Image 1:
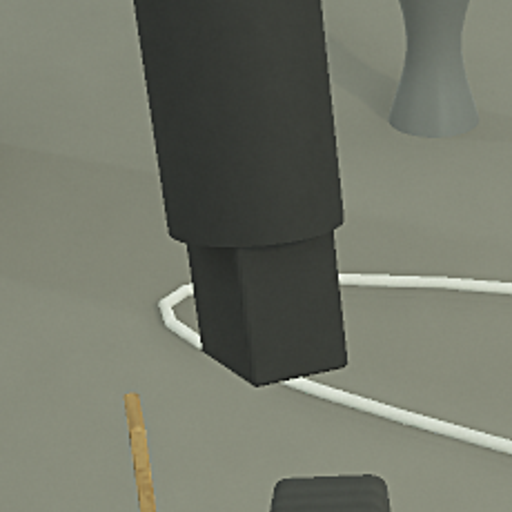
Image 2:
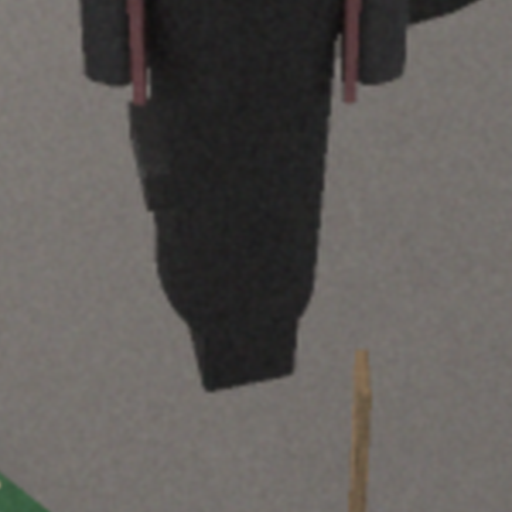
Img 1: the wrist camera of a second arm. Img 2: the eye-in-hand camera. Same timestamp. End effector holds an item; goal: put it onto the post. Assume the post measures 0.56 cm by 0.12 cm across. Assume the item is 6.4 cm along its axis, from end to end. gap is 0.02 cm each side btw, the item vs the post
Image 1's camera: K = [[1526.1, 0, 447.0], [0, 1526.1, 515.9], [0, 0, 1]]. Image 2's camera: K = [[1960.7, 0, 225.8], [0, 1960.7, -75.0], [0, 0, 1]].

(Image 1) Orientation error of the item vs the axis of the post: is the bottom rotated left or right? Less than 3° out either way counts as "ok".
ok
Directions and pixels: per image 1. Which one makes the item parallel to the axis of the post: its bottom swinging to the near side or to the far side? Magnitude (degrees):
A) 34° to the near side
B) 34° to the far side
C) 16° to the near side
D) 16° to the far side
D
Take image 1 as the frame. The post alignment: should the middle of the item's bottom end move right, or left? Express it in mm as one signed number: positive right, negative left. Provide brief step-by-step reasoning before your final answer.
Bottom at [273, 360], post at [133, 409]
Gap along the axis ≈ 4.2 mm
Pushed straight on, it lands at [276, 404]
Its miss has a component of 142.6 px right
Scale that way ≈ 12.53 px/mm
Offset = 142.6 / 12.53 = 11.4 mm
=> -11.4
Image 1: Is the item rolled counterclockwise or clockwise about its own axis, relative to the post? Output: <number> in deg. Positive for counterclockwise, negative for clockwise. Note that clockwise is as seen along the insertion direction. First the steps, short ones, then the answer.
Across its bottom, its midline runs from [225, 370] to [319, 350]
Matched to the post, that would run from [223, 367] to [323, 353]
So it's rolled about 13° counterclockwise
=> +13
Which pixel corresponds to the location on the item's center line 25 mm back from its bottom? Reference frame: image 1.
[231, 31]
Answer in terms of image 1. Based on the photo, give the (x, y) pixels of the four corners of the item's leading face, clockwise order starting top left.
[200, 353], [291, 334], [350, 367], [253, 389]
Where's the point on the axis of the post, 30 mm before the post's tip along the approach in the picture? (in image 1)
[82, 43]
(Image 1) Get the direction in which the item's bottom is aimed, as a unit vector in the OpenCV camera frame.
[0.08, 0.92, 0.38]
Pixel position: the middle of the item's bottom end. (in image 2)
[233, 321]
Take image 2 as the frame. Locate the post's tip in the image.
[363, 371]
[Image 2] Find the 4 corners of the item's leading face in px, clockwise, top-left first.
[174, 269], [261, 252], [295, 376], [204, 395]
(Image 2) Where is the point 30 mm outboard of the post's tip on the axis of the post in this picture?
[374, 108]
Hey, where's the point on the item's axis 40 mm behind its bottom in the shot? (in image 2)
[240, 56]
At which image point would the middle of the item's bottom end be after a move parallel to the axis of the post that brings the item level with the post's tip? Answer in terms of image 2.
[234, 355]
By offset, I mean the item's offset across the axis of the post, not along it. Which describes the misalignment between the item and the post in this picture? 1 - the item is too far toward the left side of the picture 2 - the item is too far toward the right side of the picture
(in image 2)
1
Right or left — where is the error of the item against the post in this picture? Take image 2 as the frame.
Left
